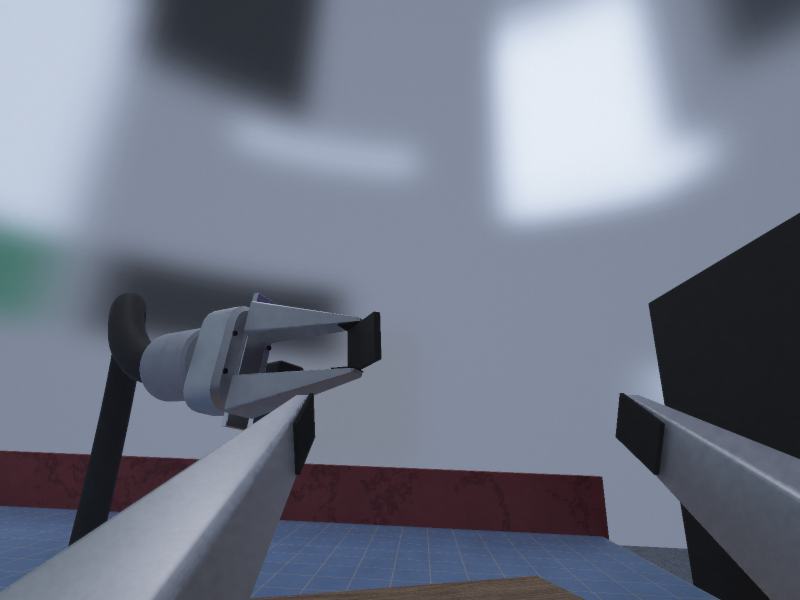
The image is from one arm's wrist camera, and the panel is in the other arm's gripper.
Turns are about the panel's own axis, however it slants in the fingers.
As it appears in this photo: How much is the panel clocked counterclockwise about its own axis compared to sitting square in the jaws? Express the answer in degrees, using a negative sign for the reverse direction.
8
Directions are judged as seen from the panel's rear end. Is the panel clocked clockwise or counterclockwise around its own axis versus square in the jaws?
clockwise
